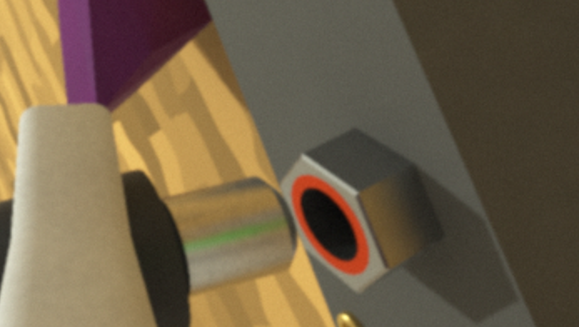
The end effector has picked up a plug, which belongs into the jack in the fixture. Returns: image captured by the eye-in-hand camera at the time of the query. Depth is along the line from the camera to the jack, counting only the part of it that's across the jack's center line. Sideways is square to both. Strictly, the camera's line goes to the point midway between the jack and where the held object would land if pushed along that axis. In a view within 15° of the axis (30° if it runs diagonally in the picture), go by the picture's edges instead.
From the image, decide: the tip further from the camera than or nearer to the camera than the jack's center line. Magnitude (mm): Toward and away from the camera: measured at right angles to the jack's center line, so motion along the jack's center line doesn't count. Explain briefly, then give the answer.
Tip at (280, 219), jack at (328, 223)
Gap along the axis ≈ 15.7 mm
Pushed straight in, it lands at (386, 163)
Its miss has a component of 81.8 px nearer to the camera
Scale that way ≈ 4.55 px/mm
Offset = 81.8 / 4.55 = 18.0 mm
Final answer: Nearer, 18.0 mm

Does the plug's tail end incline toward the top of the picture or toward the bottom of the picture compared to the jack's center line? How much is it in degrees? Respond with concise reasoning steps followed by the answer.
Tip at (280, 219)
10 mm back along its center line: (194, 241)
If it were straight, that would be at (205, 259)
The difference has a component of 21.3 px toward the top of the picture
At about 10.65 px/mm, that's 21.3 / 10.65 = 2.0 mm
Its tail end leans asin(2.0 / 10) = 12° that way, so its tip points toward the bottom of the picture
Final answer: Up, 12°

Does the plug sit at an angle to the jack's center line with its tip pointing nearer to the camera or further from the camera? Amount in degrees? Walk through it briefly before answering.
If it were straight, the plug would be seen about 61° from end-on
It's seen about 68° from end-on
Its tail end leans 68 - 61 = 7° further from the camera, so its tip points nearer to the camera
Final answer: Nearer, 7°
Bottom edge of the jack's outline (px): (351, 260)
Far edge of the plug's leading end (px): (270, 226)
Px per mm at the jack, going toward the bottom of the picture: 8.5
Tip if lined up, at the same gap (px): (234, 275)
